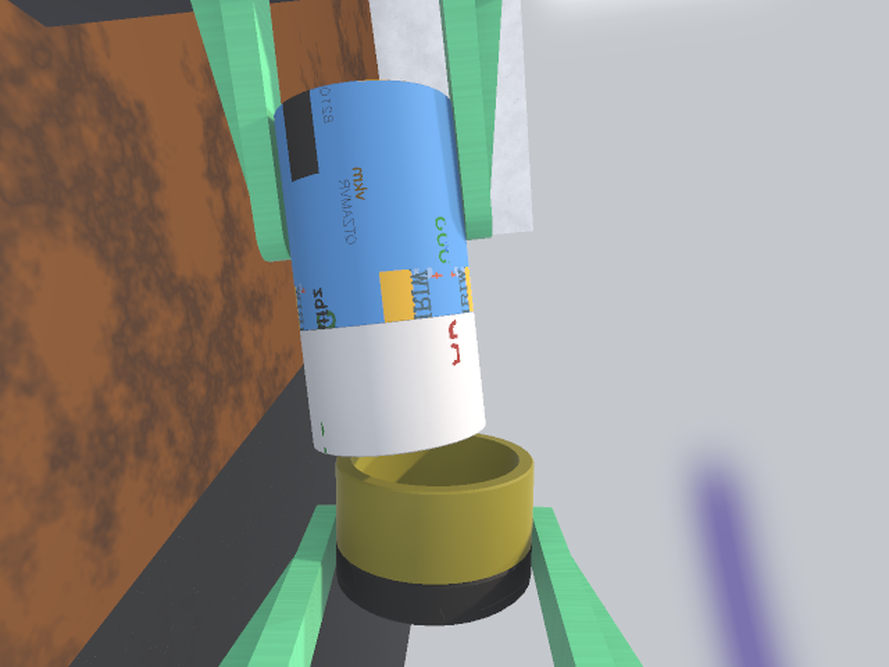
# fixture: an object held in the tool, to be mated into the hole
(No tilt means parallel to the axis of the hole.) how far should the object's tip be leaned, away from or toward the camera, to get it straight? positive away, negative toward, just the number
+3°

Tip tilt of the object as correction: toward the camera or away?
As correction, the tip should be tilted 3° away from the camera.

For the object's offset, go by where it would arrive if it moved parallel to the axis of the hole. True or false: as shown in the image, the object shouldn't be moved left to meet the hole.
True

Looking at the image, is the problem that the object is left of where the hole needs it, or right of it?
It's left of it.

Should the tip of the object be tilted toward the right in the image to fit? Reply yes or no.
no

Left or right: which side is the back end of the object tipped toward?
Left

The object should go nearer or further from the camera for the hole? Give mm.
Further, 9 mm.

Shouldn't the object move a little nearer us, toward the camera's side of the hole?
No

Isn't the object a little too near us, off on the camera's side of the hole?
Yes
